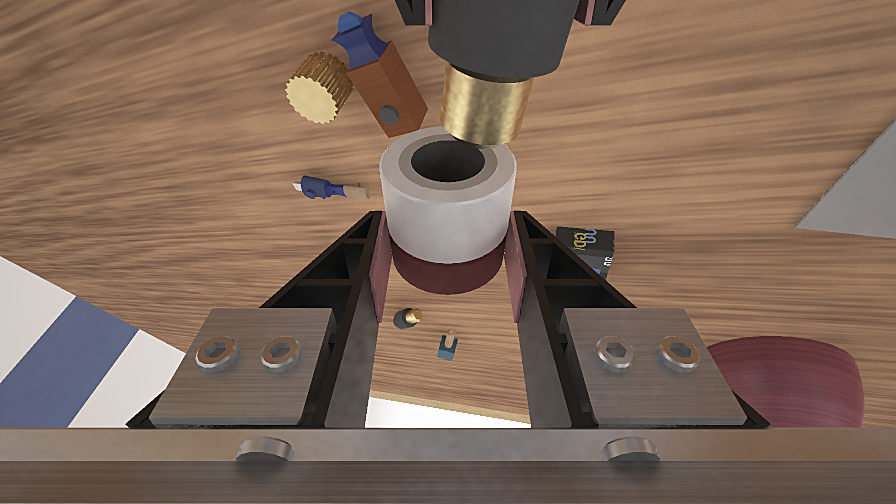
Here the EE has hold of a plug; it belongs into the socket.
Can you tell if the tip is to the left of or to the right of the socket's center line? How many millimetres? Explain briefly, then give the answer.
Tip at (478, 133), socket at (448, 160)
Gap along the axis ≈ 7.3 mm
Pushed straight in, it lands at (475, 169)
Its miss has a component of 28.1 px to the right
Scale that way ≈ 5.31 px/mm
Offset = 28.1 / 5.31 = 5.3 mm
Answer: right, 5.3 mm
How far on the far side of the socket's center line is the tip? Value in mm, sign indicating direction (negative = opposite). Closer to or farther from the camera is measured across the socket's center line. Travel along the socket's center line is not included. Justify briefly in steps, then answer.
Tip at (478, 133), socket at (448, 160)
Gap along the axis ≈ 7.3 mm
Pushed straight in, it lands at (475, 169)
Its miss has a component of 8.4 px nearer to the camera
Scale that way ≈ 3.06 px/mm
Offset = 8.4 / 3.06 = 2.7 mm
Answer: -2.7
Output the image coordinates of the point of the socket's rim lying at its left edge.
(411, 159)
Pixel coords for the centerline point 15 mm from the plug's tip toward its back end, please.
(495, 41)
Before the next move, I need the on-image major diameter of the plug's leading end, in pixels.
55 px
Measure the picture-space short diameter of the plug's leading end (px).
28 px
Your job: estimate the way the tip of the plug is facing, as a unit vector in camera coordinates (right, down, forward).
[-0.12, 0.69, 0.72]
